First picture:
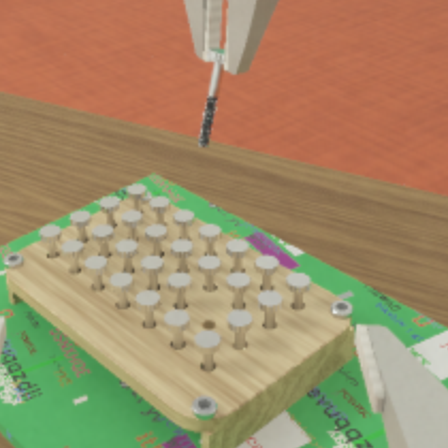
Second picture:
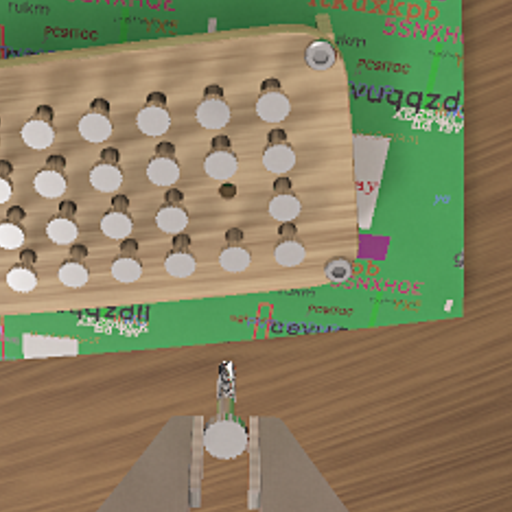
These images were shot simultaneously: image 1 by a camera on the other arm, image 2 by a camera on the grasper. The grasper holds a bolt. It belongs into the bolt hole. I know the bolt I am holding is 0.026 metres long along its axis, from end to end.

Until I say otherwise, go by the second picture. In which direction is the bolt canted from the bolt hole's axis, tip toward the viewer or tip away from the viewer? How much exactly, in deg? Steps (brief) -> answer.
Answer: If it were straight, the bolt would be seen about 42° from end-on
It's seen about 26° from end-on
Its tail end leans 42 - 26 = 16° toward the viewer, so its tip points away from the viewer
So: away, 16 degrees
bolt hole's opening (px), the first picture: (209, 324)
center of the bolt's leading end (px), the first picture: (202, 145)
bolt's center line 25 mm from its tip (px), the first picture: (221, 54)
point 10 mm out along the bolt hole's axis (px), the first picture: (208, 296)
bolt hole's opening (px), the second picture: (228, 191)
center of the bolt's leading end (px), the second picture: (226, 367)
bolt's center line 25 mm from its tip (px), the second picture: (225, 436)
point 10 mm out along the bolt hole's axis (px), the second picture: (228, 215)
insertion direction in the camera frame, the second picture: [0.03, -0.52, 0.86]
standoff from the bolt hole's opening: 59.7 mm
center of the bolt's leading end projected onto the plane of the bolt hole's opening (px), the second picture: (226, 191)
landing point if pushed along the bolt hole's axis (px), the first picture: (208, 323)

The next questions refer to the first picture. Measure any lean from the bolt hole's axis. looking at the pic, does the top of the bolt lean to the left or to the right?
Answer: right

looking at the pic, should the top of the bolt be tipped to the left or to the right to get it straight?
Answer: left
